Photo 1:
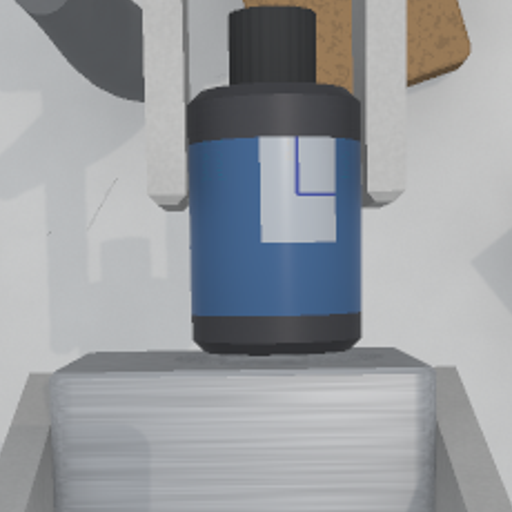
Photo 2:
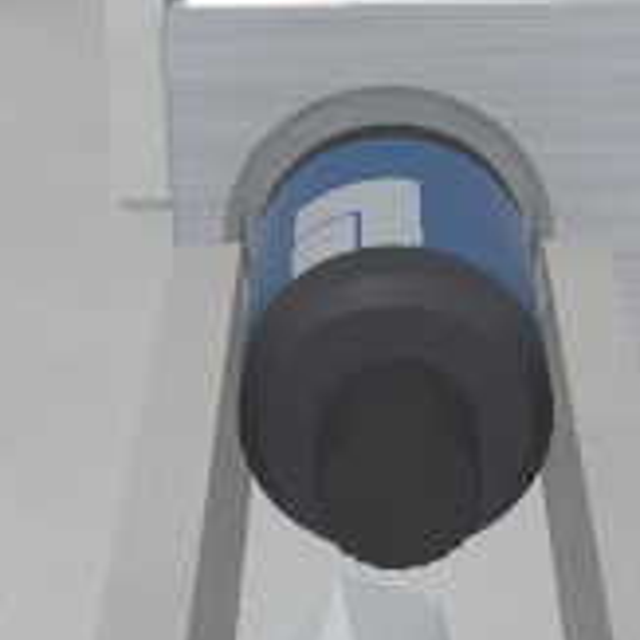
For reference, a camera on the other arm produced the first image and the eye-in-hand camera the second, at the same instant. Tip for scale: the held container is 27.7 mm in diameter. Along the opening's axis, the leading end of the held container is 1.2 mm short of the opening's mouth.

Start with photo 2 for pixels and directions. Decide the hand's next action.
It's lined up and straight, so push it straight in.
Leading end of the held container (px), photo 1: [277, 350]
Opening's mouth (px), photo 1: [278, 357]
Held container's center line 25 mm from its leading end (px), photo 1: [274, 194]
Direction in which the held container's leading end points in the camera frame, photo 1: [0.02, 0.99, 0.14]
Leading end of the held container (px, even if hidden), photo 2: [391, 243]
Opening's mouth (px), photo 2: [389, 243]
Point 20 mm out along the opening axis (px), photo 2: [390, 326]
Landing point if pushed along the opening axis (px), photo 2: [391, 238]
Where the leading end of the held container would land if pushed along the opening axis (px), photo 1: [277, 357]
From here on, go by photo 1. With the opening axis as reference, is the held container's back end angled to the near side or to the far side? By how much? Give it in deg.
Near side, 0.3°
